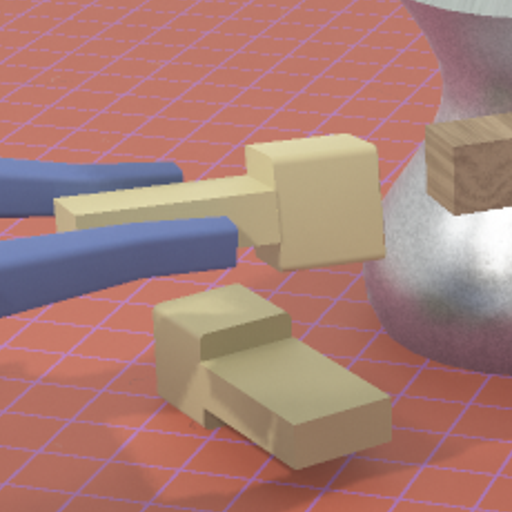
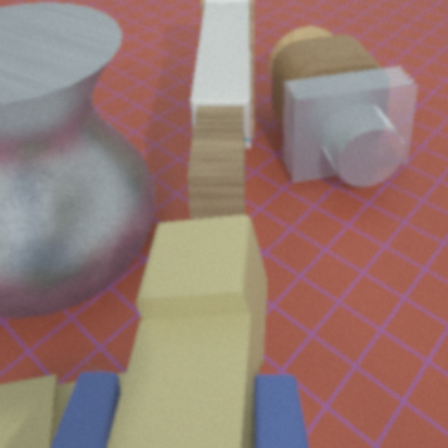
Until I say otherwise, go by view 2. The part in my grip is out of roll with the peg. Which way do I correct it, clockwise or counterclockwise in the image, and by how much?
Clockwise, by 12°.
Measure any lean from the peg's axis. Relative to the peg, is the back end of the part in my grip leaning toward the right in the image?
No
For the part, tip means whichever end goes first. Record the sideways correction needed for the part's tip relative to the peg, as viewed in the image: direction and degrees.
Left, 4°
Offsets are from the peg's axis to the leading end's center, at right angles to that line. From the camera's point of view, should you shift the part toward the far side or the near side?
The near side
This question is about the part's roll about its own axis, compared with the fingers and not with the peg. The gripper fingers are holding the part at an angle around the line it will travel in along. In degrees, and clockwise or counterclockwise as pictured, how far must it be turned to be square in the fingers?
12 degrees, clockwise
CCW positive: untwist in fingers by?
-12°
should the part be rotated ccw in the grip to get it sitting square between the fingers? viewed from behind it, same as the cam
no
